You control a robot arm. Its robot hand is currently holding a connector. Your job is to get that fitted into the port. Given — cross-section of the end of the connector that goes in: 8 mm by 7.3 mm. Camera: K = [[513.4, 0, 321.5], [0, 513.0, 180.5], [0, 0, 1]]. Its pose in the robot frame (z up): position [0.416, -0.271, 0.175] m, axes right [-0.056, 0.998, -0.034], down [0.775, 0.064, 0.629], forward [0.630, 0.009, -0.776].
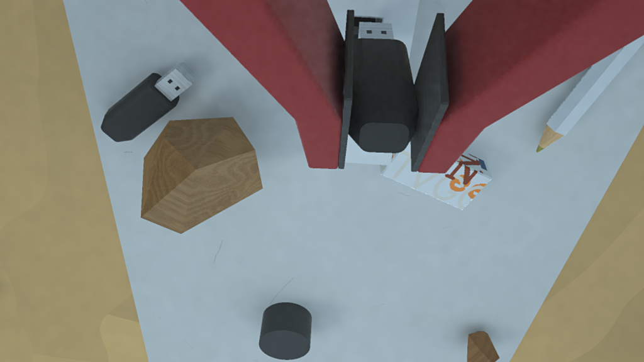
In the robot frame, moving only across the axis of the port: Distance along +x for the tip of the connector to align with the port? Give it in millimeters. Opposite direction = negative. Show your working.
Move right ≈ -2.5 mm, along [-0.20, 0.98, 0.00]
Move to the far side ≈ 0.8 mm, along [0.98, 0.20, 0.00]
x: -2.5 × -0.2 + 0.8 × 0.98 = 1.3 mm
Answer: 1.3
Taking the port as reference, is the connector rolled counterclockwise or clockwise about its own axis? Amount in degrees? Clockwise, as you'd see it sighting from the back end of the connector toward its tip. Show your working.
Across its tip, its midline runs from (358, 35) to (389, 36)
Matched to the port, that would run from (358, 34) to (389, 36)
So it's rolled about 2° counterclockwise
Answer: Counterclockwise, 2°
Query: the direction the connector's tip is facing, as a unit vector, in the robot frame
[-0.04, 0.00, -1.00]
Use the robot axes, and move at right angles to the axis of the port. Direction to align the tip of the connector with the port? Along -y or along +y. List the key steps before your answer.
Move right ≈ -2.5 mm, along [-0.20, 0.98, 0.00]
Move to the far side ≈ 0.8 mm, along [0.98, 0.20, 0.00]
y: -2.5 × 0.98 + 0.8 × 0.2 = -2.3 mm
Answer: -y
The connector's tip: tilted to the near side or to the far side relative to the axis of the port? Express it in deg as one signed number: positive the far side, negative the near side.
-2
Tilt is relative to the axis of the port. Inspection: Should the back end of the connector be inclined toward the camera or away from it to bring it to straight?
The back end should be inclined 2° toward the camera.
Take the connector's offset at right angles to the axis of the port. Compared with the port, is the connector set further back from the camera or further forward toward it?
Further forward
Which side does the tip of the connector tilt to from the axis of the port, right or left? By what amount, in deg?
0°
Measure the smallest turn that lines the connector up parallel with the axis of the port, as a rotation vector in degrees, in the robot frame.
[0, -2, 0]
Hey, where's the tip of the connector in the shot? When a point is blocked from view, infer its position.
(374, 35)
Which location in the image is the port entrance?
(363, 32)
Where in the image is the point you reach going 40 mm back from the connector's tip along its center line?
(382, 126)
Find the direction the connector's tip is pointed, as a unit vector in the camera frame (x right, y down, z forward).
[0.03, -0.66, 0.75]
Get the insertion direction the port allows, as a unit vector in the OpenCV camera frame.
[0.03, -0.63, 0.78]
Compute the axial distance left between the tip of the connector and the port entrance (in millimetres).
4.9 mm
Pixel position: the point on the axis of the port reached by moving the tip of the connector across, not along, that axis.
(364, 40)
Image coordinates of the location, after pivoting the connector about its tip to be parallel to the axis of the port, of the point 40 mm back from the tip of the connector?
(383, 120)
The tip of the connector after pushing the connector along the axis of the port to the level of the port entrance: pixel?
(373, 28)
